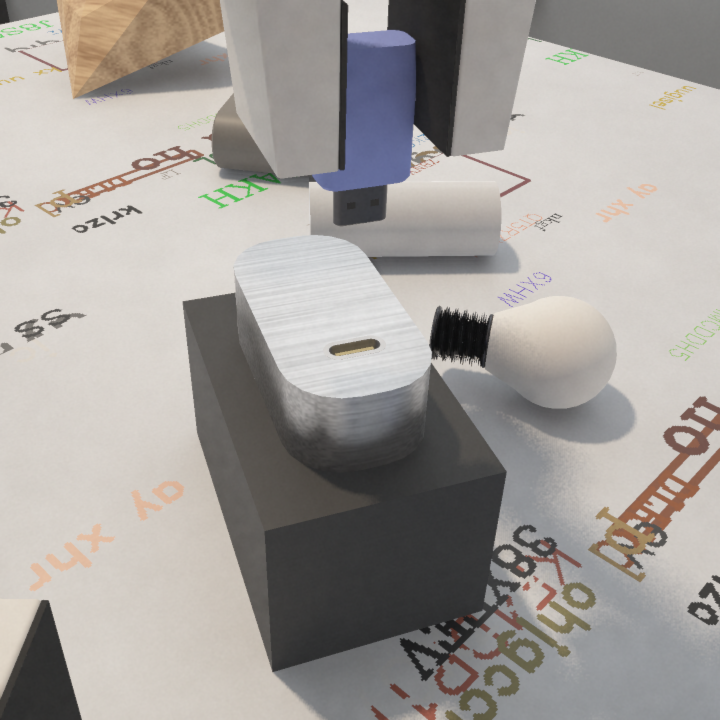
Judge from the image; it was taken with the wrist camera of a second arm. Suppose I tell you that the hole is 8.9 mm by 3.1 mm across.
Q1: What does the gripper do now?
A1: It's lined up and straight, so push it straight in.

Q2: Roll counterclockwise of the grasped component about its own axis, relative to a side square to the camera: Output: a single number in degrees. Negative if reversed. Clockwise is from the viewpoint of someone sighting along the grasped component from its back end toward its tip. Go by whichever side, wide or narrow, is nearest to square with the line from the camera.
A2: 21

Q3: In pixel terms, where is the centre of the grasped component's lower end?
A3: (359, 220)

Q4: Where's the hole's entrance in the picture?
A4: (354, 347)

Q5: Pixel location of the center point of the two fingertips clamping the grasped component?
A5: (366, 129)

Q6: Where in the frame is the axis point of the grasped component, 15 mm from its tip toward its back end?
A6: (362, 124)

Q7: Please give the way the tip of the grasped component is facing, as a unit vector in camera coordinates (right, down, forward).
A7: [-0.03, 0.80, 0.60]

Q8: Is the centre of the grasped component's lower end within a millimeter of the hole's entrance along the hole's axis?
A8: No

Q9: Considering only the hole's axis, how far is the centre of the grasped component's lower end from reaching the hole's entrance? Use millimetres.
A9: 23.5 mm

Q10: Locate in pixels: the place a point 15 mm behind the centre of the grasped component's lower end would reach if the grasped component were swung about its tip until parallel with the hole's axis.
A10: (362, 124)

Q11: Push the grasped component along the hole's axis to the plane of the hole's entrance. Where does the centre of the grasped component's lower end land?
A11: (355, 347)

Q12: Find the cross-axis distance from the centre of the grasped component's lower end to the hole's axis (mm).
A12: 0.2
